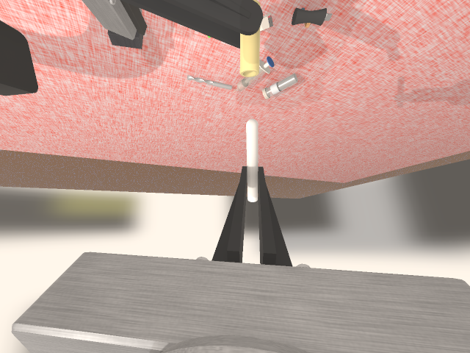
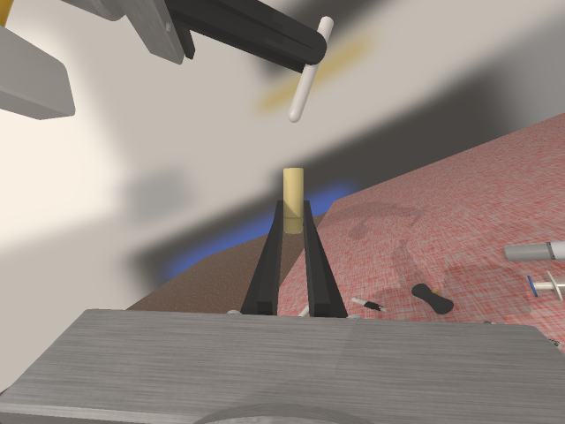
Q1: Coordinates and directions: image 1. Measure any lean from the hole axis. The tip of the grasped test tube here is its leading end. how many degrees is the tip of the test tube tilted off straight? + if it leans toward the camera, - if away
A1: +20°
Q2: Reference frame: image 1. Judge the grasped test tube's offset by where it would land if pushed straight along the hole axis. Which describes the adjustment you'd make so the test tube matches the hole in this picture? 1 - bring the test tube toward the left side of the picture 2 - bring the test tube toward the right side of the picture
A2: 1
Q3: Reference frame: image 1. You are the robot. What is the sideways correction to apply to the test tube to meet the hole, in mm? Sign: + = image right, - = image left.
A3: -2.1 mm
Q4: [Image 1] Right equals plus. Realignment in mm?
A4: -2.1 mm
